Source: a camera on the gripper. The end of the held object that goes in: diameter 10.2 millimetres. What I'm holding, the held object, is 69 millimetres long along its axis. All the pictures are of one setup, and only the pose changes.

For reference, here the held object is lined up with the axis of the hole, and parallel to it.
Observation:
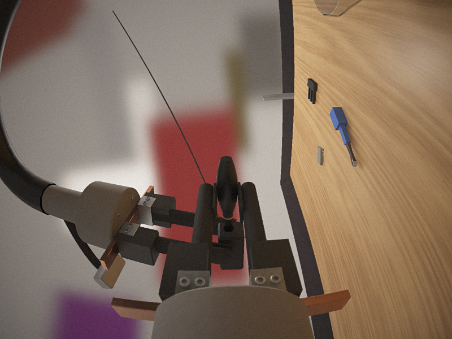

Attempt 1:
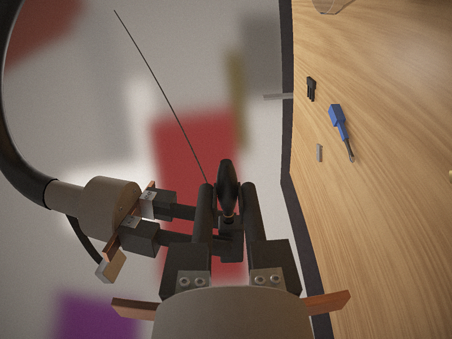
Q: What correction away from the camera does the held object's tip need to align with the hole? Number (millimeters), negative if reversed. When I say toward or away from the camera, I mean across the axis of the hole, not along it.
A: 2.7
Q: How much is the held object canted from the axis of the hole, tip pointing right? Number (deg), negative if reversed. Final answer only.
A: 0.5
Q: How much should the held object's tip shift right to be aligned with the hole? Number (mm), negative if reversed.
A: -0.1
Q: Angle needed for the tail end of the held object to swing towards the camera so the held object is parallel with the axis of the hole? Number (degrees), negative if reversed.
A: -8.2
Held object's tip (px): (228, 218)
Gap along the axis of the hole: 5.0 mm

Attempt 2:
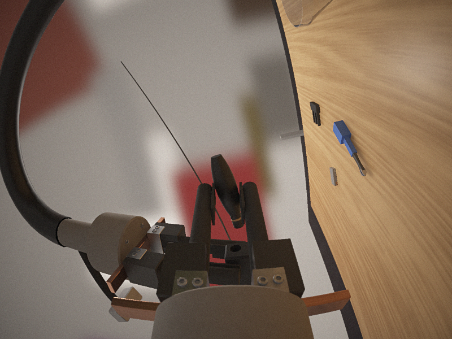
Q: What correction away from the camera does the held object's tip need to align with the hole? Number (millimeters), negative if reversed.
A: -4.0
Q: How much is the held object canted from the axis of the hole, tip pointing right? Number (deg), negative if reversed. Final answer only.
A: 7.8
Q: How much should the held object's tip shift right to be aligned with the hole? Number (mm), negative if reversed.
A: -7.0
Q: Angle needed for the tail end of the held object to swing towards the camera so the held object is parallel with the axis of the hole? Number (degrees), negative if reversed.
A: 2.4
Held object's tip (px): (239, 225)
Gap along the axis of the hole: 22.6 mm

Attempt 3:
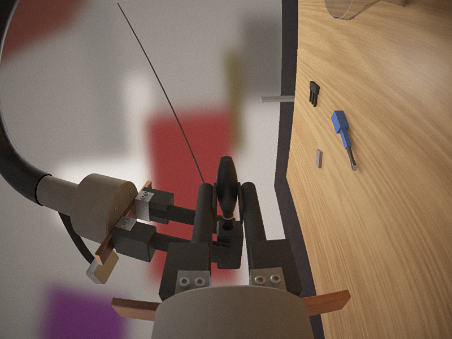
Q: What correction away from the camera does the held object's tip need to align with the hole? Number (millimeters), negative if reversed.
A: -1.7
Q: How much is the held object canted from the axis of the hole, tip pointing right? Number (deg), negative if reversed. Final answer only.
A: 3.0
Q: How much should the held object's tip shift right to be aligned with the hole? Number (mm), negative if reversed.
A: -0.5
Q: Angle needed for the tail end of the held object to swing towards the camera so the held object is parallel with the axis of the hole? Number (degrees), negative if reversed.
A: -0.1
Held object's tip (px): (228, 222)
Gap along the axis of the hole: 4.1 mm

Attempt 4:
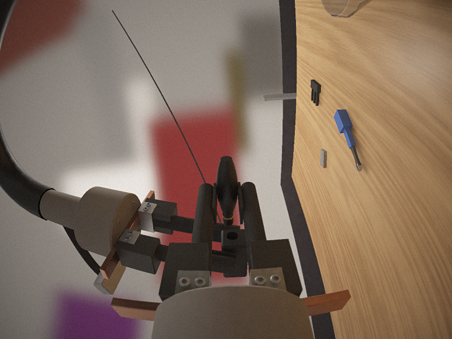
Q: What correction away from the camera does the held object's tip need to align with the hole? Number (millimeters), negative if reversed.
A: -9.6
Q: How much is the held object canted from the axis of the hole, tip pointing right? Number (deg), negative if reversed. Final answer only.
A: 0.0
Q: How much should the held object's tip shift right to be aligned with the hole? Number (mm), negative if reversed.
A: 3.4
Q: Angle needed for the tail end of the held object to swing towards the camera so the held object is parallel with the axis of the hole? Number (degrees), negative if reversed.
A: 0.0
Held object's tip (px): (228, 222)
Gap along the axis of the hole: 8.9 mm

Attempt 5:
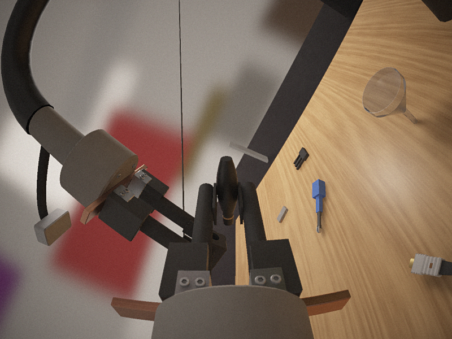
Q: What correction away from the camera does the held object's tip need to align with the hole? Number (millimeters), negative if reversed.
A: 2.2
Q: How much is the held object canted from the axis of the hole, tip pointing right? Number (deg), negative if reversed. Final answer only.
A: 25.6
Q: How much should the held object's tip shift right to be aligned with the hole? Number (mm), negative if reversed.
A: -3.8
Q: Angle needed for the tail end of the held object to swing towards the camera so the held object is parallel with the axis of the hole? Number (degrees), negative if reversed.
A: -20.7
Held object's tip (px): (228, 222)
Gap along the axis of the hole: 23.7 mm

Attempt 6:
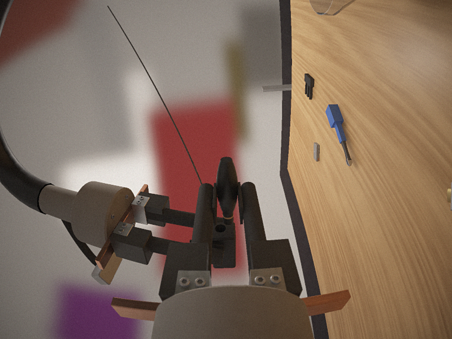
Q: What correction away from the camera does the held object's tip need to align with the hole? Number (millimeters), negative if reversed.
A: 0.4
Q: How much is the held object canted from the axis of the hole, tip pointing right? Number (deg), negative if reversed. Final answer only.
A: 0.0
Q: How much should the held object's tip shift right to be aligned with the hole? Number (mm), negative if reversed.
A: -8.2
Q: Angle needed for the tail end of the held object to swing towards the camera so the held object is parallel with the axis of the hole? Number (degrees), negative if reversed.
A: 0.0
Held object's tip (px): (228, 221)
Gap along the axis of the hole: 9.7 mm

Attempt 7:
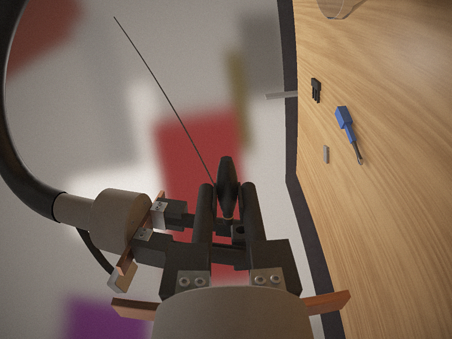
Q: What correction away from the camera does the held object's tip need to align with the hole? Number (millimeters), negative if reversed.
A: 2.0
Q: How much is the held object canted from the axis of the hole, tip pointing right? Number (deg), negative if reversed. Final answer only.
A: -2.3
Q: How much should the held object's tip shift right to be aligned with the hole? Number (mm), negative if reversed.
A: 12.4
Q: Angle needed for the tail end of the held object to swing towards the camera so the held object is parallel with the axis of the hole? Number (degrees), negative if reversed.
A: -0.1
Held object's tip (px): (228, 222)
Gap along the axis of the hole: 13.5 mm
